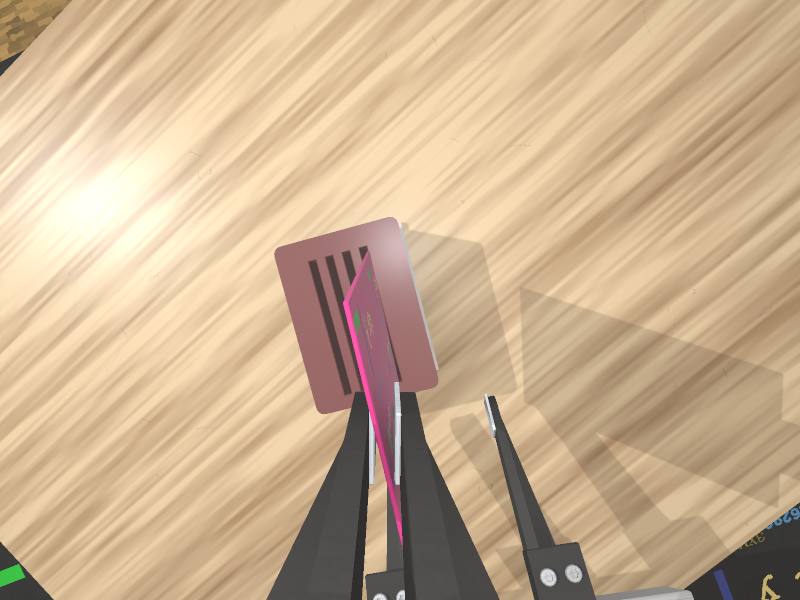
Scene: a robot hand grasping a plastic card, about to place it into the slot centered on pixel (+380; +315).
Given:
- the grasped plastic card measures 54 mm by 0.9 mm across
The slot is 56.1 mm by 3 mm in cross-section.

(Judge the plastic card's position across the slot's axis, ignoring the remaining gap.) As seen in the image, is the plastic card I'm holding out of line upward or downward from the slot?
downward
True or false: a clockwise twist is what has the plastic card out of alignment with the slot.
True
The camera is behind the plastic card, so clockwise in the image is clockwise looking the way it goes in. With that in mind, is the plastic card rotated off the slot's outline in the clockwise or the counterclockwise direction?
It's rotated off in the clockwise direction.
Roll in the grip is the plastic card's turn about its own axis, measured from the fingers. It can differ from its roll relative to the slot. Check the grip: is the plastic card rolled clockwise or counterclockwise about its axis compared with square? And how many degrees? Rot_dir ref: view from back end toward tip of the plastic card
13° counterclockwise
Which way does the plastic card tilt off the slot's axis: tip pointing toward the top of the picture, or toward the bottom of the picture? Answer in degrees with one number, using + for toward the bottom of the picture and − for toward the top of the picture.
-8
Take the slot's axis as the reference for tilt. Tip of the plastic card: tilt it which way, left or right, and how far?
3° to the right
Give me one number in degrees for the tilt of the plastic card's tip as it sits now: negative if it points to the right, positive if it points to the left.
+3°
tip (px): [385, 326]
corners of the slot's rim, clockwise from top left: [359, 248], [366, 246], [402, 381], [394, 383]
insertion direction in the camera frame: [0.06, -0.07, 1.00]
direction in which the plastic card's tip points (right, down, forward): [0.00, -0.21, 0.98]
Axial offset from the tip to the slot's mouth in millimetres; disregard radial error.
Hard to tell when looking along the axis: probably 7 to 26 mm. A side view would help.
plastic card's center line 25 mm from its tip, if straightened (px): [380, 336]
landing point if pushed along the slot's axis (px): [388, 319]
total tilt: 8°
